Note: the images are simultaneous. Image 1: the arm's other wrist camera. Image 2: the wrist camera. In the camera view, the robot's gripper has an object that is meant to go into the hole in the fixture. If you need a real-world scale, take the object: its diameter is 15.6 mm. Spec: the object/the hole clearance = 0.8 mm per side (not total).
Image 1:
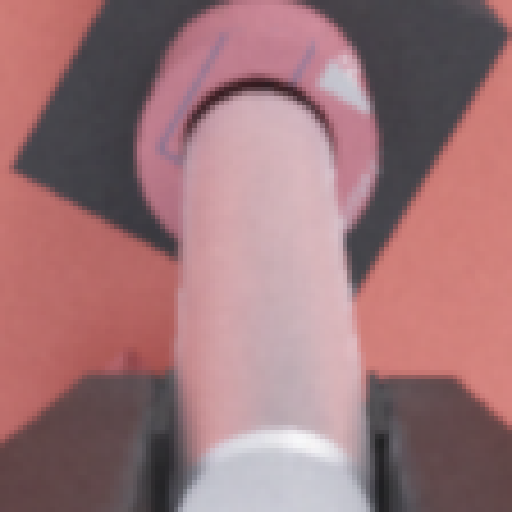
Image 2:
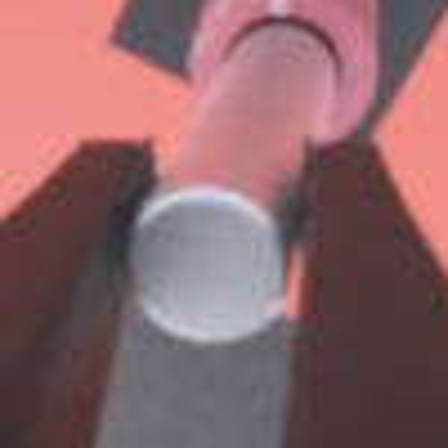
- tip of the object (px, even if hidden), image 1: (258, 157)
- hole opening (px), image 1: (257, 152)
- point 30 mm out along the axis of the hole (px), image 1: (254, 222)
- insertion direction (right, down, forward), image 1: [-0.02, -0.18, 0.98]
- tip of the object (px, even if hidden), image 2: (281, 78)
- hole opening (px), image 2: (282, 70)
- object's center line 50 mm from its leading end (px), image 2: (234, 198)
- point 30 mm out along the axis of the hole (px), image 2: (267, 172)
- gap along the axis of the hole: 2.6 mm
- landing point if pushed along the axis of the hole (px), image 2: (282, 70)
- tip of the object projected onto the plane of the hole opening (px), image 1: (258, 152)
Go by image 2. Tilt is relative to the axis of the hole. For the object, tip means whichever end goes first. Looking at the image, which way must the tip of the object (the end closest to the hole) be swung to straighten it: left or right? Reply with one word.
left
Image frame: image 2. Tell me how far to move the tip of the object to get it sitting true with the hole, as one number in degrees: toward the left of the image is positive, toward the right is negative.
3°
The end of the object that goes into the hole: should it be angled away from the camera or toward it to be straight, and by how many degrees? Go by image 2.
Toward the camera, 10°
